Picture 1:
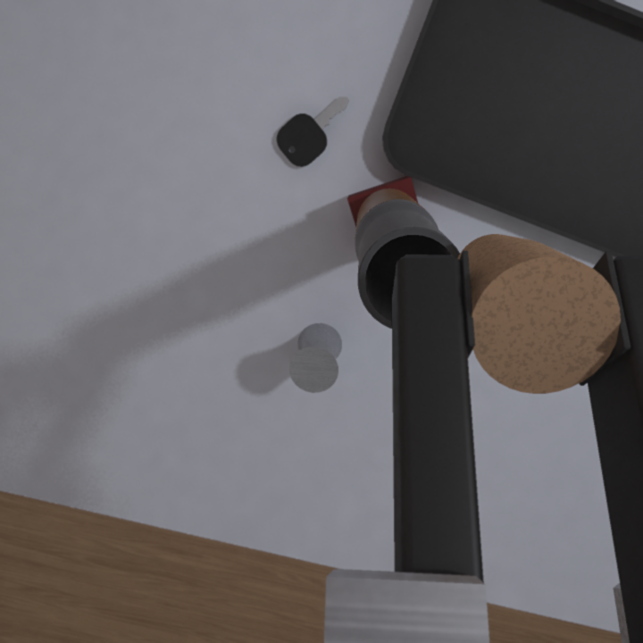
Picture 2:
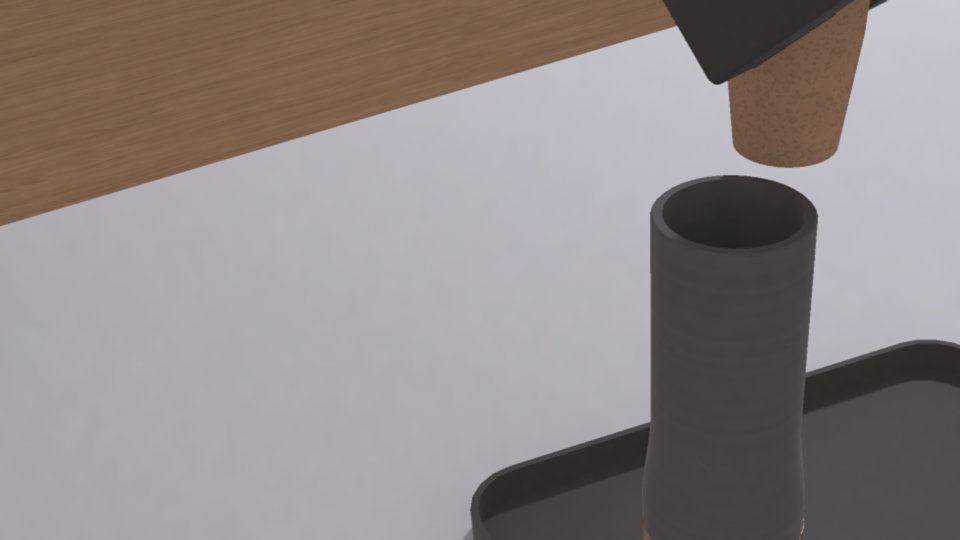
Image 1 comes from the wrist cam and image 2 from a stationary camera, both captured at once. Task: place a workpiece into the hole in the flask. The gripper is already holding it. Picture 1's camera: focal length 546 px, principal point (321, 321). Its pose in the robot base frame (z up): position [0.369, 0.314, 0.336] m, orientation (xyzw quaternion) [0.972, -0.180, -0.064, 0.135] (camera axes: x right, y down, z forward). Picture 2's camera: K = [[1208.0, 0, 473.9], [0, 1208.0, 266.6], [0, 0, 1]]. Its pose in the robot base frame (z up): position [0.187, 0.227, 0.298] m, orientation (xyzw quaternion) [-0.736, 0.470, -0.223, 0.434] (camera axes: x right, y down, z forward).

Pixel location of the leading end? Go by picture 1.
(492, 271)
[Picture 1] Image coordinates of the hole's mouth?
(411, 281)
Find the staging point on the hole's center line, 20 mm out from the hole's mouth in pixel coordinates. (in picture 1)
(418, 299)
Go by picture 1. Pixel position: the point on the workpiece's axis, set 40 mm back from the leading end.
(535, 318)
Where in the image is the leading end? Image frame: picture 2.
(785, 142)
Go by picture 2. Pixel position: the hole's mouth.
(733, 212)
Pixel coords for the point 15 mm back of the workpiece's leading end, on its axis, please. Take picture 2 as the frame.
(790, 68)
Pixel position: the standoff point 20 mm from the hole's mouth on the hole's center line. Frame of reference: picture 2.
(737, 108)
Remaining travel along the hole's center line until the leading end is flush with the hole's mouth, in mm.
5 mm
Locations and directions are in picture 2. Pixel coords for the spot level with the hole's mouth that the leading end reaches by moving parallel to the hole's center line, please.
(783, 166)
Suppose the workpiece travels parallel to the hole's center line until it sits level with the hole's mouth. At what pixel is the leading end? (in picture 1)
(488, 267)
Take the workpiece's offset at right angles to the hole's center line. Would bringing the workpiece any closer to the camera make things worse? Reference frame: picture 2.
No
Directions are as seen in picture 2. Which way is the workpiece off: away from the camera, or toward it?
away
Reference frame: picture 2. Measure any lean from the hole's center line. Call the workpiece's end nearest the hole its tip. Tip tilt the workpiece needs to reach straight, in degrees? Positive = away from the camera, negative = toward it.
-2°
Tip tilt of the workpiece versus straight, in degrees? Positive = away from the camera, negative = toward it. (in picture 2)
+2°
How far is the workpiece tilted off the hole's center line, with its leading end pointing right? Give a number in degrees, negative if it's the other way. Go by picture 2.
-1
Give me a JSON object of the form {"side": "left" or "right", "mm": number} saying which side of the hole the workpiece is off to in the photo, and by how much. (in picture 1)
{"side": "right", "mm": 20}
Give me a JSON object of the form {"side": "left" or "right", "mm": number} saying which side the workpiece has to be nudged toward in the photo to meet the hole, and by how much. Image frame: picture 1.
{"side": "left", "mm": 20}
